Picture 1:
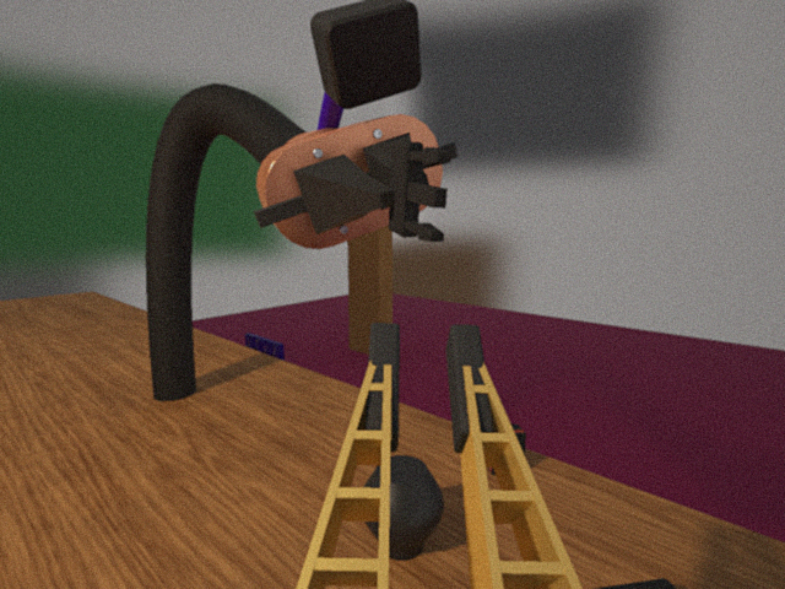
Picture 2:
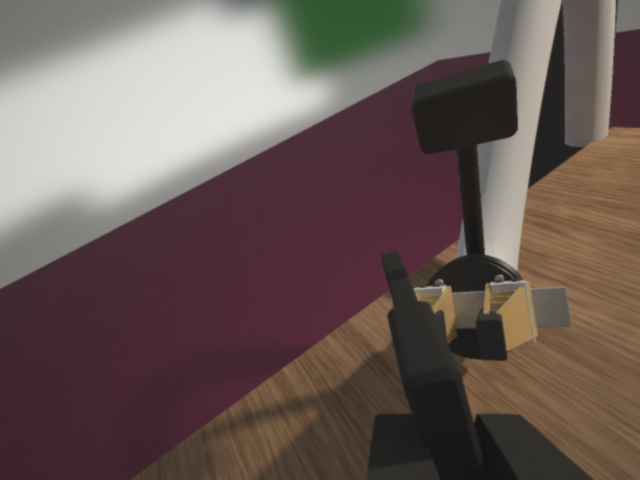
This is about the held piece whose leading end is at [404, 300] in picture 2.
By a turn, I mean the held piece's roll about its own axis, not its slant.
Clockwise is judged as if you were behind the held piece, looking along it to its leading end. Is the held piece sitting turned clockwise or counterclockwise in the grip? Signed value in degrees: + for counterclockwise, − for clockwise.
19.6

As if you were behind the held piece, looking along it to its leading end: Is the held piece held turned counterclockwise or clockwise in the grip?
Counterclockwise

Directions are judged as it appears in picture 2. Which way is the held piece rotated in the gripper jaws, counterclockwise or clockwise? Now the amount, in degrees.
19.6 deg counterclockwise
